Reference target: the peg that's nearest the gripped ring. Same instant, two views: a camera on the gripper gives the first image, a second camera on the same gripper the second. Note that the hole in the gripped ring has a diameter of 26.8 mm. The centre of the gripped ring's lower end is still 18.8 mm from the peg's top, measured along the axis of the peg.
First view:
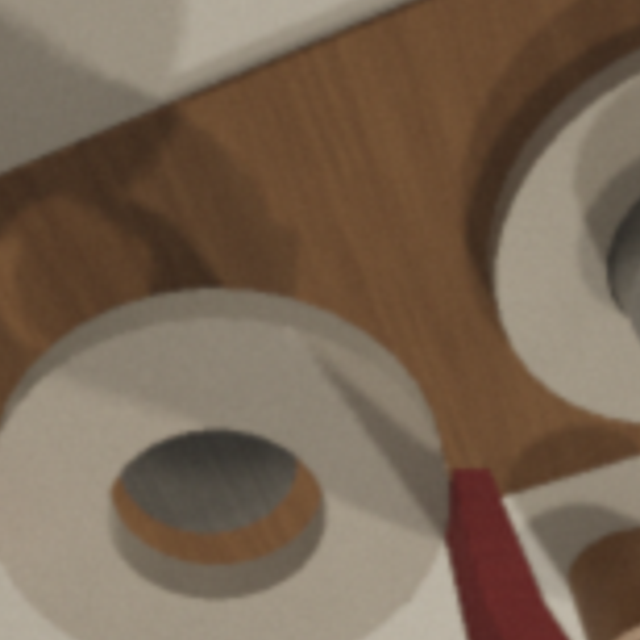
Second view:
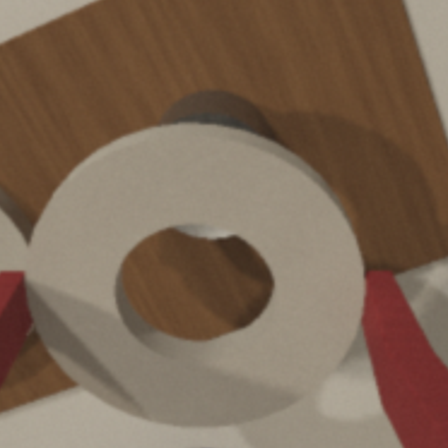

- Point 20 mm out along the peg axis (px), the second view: (202, 222)
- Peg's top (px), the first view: (207, 464)

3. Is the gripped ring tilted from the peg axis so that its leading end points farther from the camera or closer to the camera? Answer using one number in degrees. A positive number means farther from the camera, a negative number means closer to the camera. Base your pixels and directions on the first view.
-0.1
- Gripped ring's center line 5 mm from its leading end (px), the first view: (215, 510)
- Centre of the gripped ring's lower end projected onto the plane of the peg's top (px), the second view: (205, 230)
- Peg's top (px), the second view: (209, 178)
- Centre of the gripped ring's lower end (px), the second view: (198, 277)

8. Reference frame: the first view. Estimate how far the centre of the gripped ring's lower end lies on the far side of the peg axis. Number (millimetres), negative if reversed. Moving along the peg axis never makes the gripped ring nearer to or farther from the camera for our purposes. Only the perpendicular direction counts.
-11.2

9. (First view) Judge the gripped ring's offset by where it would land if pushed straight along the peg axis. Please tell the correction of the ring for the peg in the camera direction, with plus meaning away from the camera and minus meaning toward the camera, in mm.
+11.2 mm
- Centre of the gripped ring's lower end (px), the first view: (215, 485)
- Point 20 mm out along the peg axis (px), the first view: (207, 558)
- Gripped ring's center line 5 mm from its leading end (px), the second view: (196, 292)
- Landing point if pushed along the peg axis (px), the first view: (215, 399)
